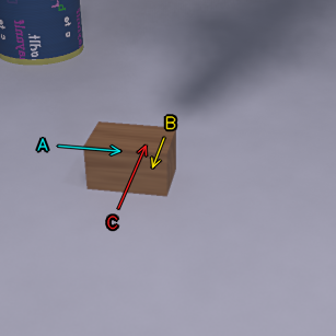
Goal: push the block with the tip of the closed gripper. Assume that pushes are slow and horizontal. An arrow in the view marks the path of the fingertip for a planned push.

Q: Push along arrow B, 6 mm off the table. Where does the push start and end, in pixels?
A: From [164, 137] to [152, 167]

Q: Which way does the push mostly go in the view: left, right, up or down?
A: down

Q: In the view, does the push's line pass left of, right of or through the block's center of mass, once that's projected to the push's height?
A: Right of it

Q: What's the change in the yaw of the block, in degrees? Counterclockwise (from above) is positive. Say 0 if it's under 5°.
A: -27
